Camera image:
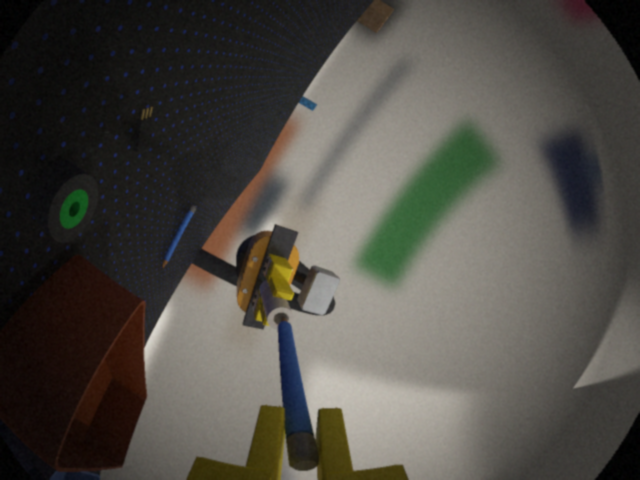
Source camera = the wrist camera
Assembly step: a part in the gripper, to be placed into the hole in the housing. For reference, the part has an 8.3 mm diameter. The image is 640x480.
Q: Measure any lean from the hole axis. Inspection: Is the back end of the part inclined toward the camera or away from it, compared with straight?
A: The back end is inclined 11.1° toward the camera.

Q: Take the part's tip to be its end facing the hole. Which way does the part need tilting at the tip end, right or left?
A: Left

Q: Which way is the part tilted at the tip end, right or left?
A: Right

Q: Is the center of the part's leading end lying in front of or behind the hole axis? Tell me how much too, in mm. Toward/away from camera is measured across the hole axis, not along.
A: in front, 8.4 mm

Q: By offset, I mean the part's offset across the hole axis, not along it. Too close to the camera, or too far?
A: Too close.
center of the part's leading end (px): (283, 316)
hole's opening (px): (280, 319)
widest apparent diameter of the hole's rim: 15 px
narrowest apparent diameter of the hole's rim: 12 px
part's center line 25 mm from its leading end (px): (285, 335)
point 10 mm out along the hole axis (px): (283, 327)
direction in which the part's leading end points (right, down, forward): [-0.17, -0.10, 0.98]
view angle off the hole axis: 34.3°
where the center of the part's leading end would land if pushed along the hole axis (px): (280, 308)
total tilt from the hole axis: 12.7°
